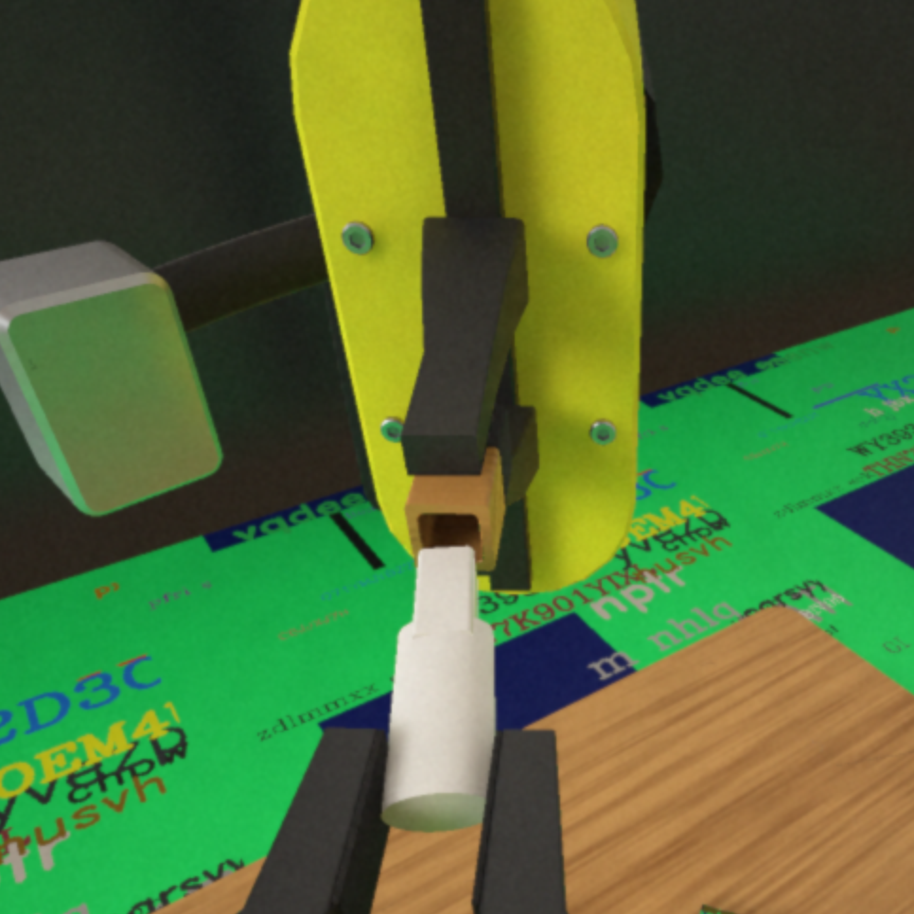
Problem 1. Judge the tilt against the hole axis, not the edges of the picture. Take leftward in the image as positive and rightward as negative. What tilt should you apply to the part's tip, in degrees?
-6°

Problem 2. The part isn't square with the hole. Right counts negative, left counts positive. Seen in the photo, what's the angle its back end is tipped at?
-6°

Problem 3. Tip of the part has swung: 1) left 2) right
1

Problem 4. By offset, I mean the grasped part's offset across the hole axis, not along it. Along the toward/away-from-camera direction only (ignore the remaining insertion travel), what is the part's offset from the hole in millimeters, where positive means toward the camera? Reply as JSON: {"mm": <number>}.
{"mm": -1.7}

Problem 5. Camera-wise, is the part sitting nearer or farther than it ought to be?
farther

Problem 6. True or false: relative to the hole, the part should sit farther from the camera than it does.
False
